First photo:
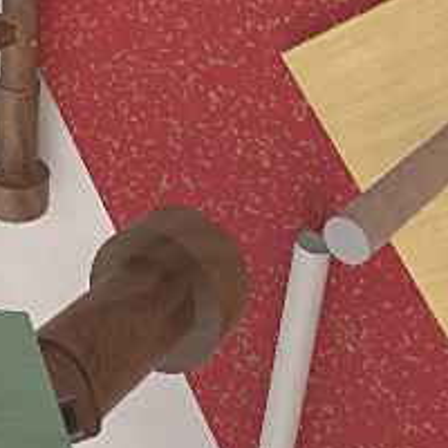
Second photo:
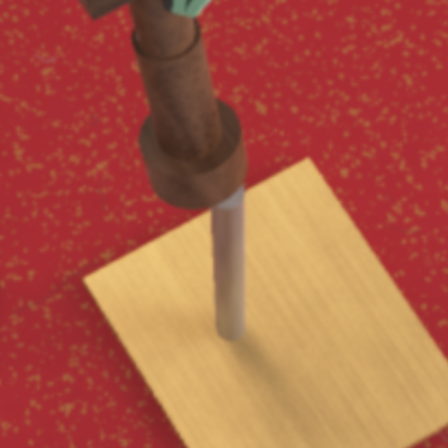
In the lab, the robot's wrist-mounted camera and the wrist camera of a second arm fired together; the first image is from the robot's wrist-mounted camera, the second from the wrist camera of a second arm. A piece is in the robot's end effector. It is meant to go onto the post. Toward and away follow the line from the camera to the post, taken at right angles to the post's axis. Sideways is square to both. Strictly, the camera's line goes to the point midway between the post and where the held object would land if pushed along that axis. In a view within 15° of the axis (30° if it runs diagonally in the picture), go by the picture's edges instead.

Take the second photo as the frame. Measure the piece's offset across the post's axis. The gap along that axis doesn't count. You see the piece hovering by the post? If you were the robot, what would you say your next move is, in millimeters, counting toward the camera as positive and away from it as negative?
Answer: -7 mm
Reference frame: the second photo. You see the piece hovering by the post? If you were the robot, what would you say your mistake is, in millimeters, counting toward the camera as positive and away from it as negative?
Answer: +7 mm
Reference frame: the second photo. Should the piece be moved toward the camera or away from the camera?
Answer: away from the camera
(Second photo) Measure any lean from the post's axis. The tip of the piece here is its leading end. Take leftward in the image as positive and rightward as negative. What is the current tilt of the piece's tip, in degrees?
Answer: -6°
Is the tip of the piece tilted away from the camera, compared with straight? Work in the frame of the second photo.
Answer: No
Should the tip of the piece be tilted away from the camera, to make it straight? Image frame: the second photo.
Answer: Yes
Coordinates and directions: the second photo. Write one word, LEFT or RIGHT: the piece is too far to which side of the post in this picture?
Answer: LEFT
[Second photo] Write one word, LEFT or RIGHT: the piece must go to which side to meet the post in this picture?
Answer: RIGHT
